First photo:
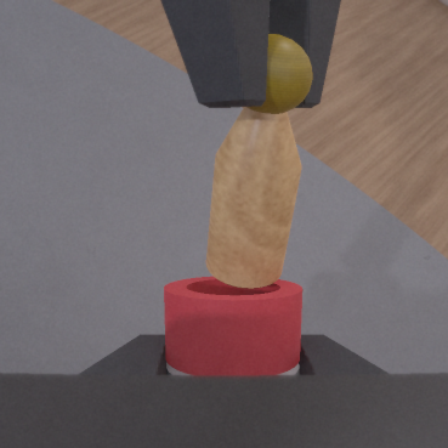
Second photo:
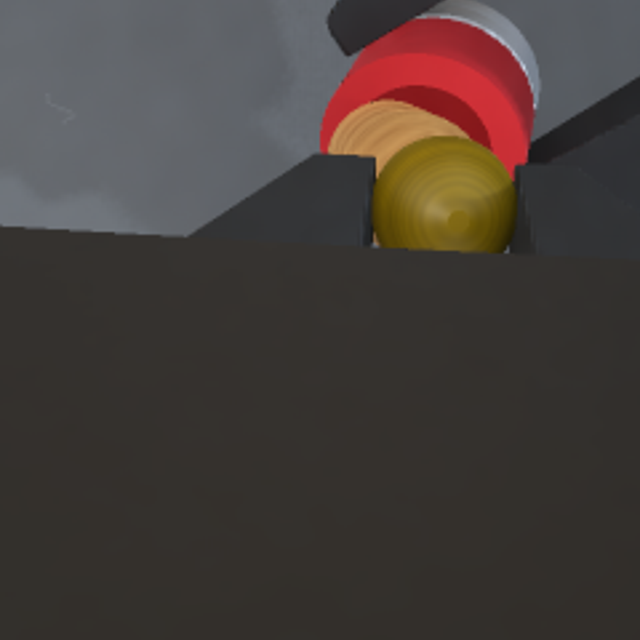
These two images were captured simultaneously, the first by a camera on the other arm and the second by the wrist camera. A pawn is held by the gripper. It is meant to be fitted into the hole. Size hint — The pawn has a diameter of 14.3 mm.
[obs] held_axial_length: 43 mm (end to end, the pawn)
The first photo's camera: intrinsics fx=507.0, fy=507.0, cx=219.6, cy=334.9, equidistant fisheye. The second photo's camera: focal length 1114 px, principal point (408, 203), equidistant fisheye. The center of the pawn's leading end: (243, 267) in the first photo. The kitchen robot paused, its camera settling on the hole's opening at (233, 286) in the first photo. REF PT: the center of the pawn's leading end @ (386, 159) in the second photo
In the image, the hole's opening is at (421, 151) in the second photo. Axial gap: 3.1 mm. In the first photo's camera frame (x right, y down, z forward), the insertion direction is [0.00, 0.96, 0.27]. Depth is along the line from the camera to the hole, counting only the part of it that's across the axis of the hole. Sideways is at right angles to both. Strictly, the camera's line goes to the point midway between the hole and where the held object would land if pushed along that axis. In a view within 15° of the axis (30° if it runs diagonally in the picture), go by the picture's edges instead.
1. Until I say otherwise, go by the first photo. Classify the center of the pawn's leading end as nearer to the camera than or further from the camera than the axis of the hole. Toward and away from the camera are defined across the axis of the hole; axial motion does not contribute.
Further
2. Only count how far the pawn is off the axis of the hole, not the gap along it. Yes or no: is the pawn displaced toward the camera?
No
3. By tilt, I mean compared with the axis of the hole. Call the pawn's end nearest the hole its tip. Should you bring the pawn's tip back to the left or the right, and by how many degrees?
The right, 6°
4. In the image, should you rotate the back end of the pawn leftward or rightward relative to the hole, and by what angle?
Leftward, 6°
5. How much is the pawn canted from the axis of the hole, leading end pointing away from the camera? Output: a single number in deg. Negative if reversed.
26
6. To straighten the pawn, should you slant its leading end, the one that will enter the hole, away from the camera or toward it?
toward
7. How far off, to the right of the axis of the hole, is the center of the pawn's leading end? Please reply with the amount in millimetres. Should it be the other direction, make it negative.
1.9
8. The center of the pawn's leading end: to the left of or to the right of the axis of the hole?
Right
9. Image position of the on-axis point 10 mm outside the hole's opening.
(233, 231)
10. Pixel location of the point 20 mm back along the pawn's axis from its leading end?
(257, 168)
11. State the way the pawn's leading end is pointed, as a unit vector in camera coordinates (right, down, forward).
[-0.09, 0.74, 0.67]
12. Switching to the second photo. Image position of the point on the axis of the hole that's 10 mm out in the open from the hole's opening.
(406, 188)
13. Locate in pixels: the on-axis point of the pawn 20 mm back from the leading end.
(413, 183)
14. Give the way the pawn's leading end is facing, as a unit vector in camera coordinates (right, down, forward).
[-0.16, -0.15, 0.98]
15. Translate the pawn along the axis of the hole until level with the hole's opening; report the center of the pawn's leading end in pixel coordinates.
(391, 148)
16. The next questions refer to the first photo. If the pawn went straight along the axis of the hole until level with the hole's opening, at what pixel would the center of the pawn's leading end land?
(243, 283)
